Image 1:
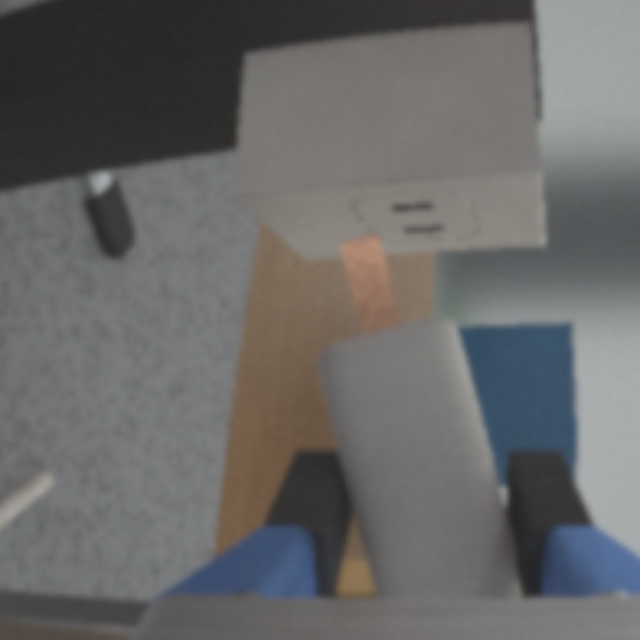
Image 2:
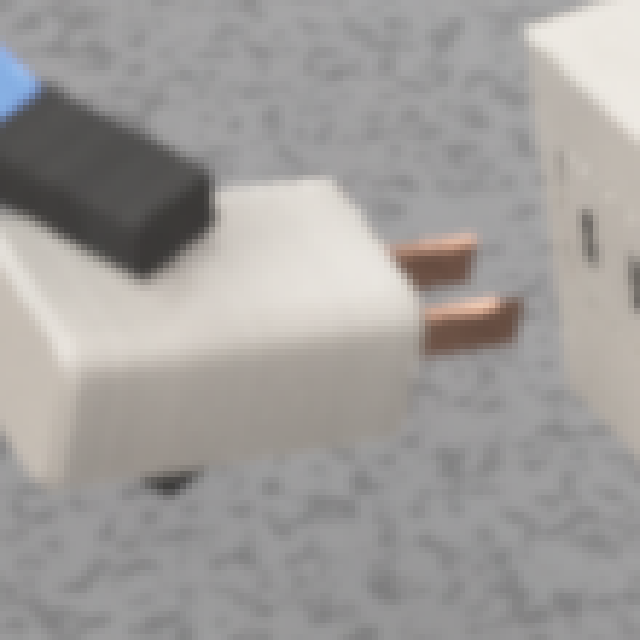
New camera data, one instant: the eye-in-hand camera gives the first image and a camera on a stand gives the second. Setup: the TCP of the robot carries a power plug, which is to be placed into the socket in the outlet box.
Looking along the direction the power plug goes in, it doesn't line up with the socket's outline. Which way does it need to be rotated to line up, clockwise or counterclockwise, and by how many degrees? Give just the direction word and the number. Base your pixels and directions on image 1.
counterclockwise 9

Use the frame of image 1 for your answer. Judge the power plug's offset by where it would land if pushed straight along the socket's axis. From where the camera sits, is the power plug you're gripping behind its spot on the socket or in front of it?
In front

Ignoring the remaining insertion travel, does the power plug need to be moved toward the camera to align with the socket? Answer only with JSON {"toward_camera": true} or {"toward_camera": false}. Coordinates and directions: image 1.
{"toward_camera": false}

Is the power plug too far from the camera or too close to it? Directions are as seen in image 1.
Too close to the camera, by 11 mm.

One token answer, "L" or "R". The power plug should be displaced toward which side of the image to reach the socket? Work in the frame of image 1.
R

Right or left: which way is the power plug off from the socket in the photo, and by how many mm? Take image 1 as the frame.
Left, 10 mm

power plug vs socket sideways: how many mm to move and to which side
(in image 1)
10 mm, right

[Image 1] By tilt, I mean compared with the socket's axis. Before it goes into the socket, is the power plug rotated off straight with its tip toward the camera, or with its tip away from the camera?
It's rotated with its tip away from the camera.

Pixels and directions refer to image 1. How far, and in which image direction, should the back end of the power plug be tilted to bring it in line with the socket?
14° to the left

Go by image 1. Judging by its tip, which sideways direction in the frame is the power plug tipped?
Left
